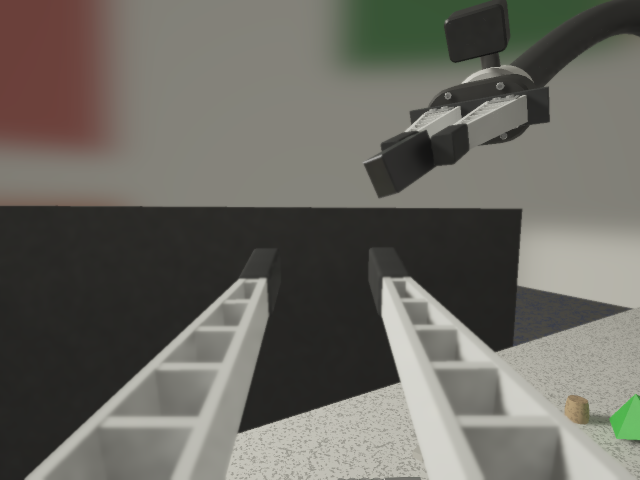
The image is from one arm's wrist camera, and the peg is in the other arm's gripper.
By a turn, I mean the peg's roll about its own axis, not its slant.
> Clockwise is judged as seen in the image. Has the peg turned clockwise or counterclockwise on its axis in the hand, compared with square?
Counterclockwise

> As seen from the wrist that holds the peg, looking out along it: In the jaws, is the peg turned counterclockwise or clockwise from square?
Clockwise
